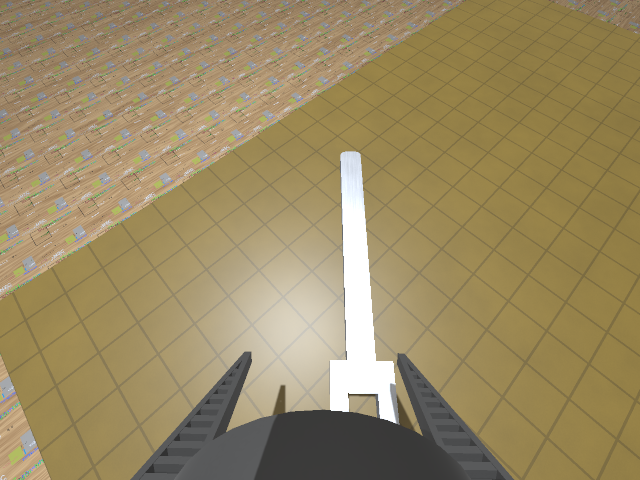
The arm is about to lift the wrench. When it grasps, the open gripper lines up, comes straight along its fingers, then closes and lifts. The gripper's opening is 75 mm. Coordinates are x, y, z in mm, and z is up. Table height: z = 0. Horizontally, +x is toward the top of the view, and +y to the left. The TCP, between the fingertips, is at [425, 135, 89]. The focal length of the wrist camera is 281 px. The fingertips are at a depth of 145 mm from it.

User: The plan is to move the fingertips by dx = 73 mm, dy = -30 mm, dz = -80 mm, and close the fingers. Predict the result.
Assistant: It's held firmly, and lifts cleanly.
